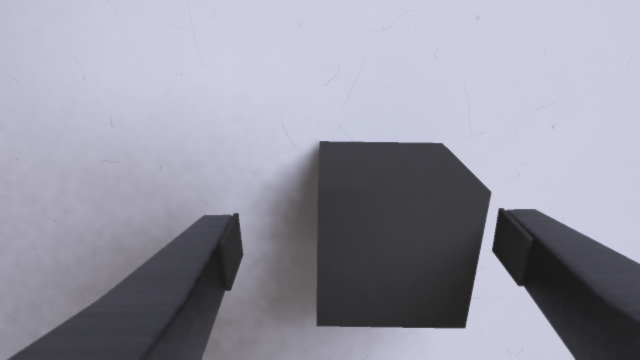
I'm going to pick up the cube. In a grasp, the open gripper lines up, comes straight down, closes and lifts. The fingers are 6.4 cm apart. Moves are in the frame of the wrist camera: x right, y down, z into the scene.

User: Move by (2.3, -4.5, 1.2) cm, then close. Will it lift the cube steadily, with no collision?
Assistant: No
